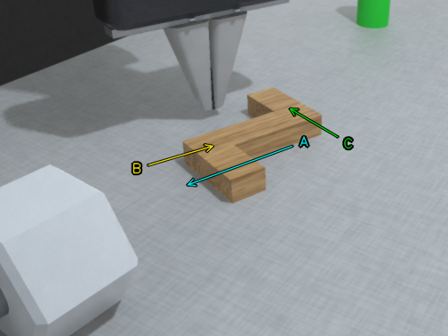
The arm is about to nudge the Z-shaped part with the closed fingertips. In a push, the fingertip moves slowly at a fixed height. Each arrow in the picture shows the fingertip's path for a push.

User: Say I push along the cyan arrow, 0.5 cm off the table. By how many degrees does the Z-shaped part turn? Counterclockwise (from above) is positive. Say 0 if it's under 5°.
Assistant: -20
